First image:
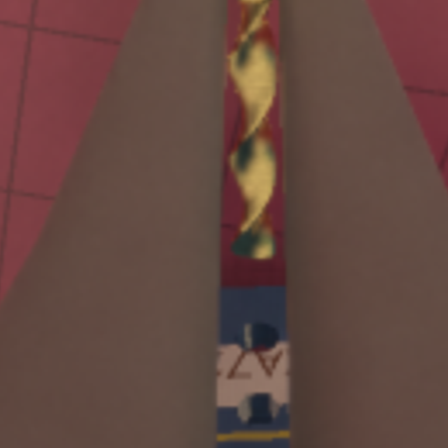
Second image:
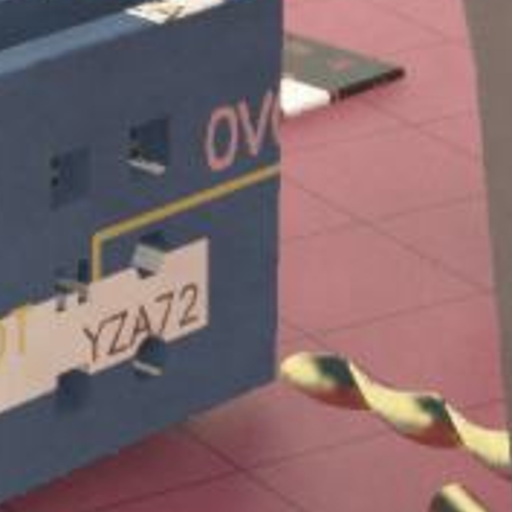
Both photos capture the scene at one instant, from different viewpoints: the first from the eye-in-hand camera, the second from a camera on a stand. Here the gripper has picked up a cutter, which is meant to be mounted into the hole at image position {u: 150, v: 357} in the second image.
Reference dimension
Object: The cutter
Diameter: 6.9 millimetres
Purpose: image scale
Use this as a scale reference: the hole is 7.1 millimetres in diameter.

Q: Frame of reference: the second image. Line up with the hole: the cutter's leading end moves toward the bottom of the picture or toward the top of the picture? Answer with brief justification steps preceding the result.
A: Leading end at (297, 365), hole at (150, 357)
Gap along the axis ≈ 28.3 mm
Pushed straight in, it lands at (145, 307)
Its miss has a component of 45.0 px toward the top of the picture
Scale that way ≈ 7.18 px/mm
Offset = 45.0 / 7.18 = 6.3 mm
Answer: Down
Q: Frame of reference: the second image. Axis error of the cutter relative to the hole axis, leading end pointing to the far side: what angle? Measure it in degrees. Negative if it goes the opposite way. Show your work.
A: Leading end at (297, 365)
30 mm back along its center line: (462, 433)
If it were straight, that would be at (471, 431)
The difference has a component of 7.4 px to the near side
At about 4.28 px/mm, that's 7.4 / 4.28 = 1.7 mm
Its rear end leans asin(1.7 / 30) = 3° that way, so its leading end points to the far side
Answer: 3
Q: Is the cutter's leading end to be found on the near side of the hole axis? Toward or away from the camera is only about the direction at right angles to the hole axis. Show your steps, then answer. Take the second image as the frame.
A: The second image: leading end at (297, 365), hole at (150, 357)
The first image: leading end at (252, 250), hole at (257, 338)
Let g be the gap along the axis, d the offset away from the second image's camera, and s the offset downward in the second image
s ≈ -6.3 mm
In the second image it looks 18.9 mm out along the axis: 0.78 g + 0.63 d + 0.01 s = 18.9
In the first image it looks 0.4 mm across the axis (right is positive): -0.82 d + 0.57 s = 0.4
Solving: g = 28.2 mm, d = -4.9 mm
Answer: Yes
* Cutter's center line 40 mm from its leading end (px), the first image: (252, 36)
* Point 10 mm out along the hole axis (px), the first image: (254, 297)
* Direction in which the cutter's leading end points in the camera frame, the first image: [0.00, 0.87, 0.49]
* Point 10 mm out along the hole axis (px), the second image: (202, 377)
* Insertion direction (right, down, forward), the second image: [-0.74, -0.34, 0.58]
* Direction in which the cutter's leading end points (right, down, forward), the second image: [-0.69, -0.35, 0.63]
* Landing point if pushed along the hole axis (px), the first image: (263, 373)
